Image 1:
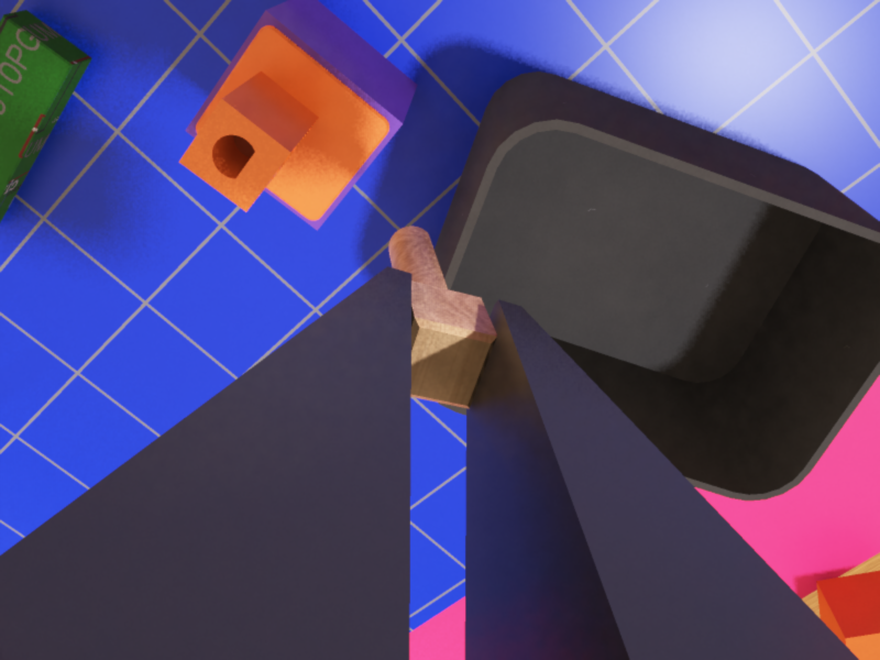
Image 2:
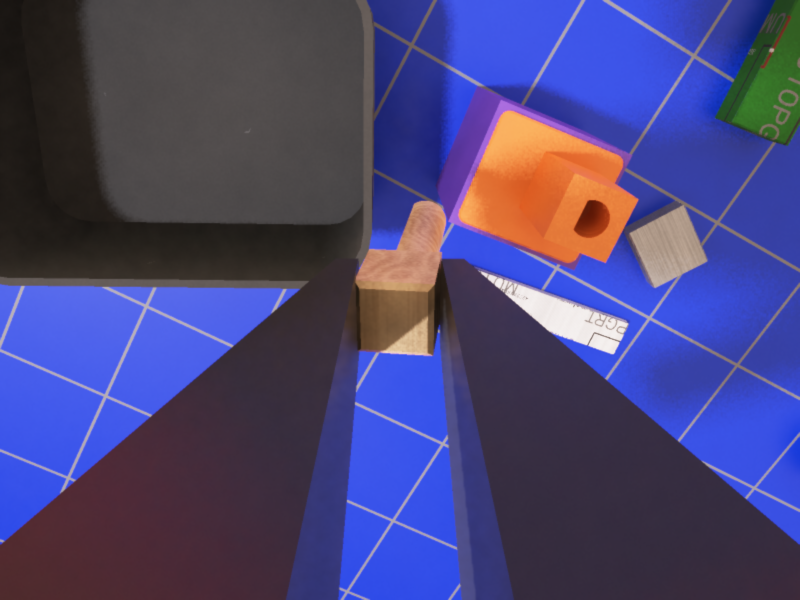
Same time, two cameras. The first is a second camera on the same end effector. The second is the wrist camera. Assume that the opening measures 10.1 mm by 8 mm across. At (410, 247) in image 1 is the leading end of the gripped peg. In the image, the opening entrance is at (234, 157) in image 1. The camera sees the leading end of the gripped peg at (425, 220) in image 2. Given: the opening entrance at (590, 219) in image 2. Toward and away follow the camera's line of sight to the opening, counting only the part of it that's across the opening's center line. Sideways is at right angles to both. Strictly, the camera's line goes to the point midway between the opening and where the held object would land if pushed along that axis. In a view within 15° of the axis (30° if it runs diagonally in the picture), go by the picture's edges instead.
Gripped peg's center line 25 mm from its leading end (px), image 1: (423, 292)
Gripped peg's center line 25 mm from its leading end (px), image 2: (413, 258)
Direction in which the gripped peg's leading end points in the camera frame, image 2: [0.13, -0.42, 0.90]
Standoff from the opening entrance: 12 mm
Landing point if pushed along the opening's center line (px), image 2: (422, 208)
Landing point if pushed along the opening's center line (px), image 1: (414, 228)
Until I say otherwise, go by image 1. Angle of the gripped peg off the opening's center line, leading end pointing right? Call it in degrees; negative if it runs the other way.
-8
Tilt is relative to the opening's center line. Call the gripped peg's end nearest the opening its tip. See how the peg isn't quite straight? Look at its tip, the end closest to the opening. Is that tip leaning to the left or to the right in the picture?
Left
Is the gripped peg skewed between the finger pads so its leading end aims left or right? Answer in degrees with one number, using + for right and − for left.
-8
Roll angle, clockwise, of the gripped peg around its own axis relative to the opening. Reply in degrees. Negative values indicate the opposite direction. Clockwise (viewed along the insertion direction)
-22
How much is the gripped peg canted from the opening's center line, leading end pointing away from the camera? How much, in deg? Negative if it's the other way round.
6
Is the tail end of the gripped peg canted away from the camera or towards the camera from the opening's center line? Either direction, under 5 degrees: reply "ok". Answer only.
Towards
